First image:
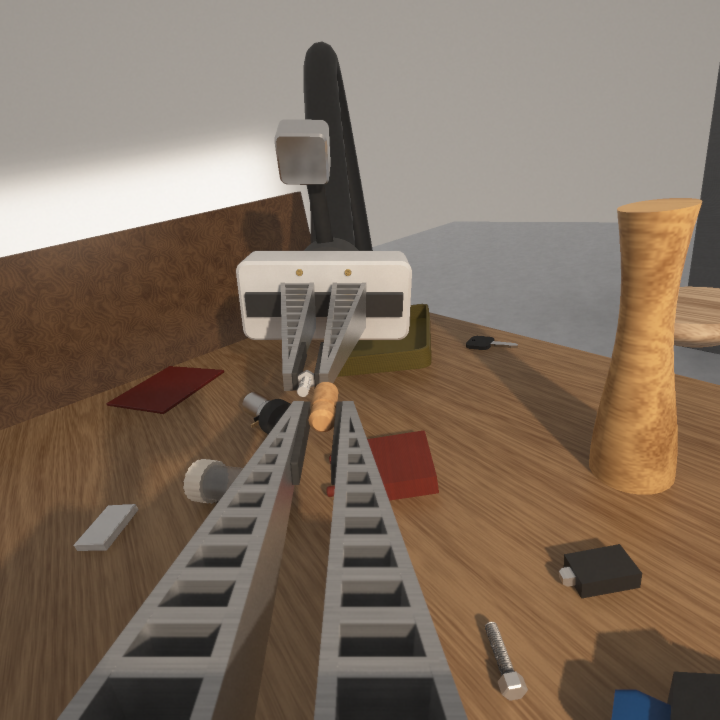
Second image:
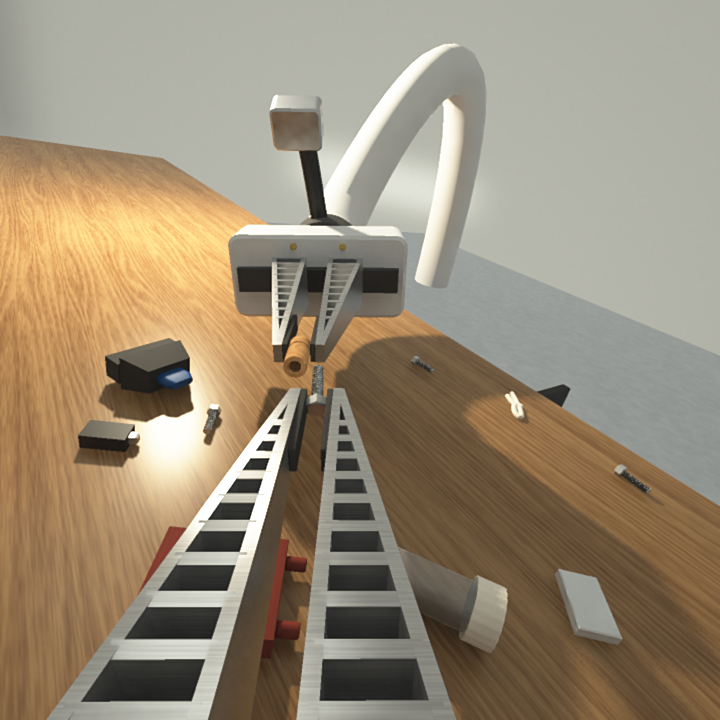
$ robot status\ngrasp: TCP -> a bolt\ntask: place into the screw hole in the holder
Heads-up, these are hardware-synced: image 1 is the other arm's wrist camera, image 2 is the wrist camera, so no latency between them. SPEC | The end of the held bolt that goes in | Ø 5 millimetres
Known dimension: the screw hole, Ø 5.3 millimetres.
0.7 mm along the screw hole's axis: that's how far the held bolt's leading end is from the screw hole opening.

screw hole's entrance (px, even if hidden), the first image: [326, 392]
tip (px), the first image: [302, 391]
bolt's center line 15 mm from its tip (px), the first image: [305, 383]
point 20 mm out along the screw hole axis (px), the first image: [329, 371]
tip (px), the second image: [318, 368]
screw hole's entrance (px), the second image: [294, 367]
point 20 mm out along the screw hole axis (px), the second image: [288, 391]
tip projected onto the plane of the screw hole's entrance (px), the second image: [318, 368]
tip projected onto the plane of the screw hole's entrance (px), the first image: [302, 392]
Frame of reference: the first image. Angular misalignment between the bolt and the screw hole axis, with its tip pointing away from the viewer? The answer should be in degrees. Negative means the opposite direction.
-14
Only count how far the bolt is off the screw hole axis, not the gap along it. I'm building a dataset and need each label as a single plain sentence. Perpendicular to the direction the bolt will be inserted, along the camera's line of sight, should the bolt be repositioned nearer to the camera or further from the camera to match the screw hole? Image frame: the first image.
It should be repositioned nearer to the camera.
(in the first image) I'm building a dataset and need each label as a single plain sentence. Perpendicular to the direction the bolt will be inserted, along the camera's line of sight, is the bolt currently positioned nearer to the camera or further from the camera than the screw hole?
It is positioned further from the camera.
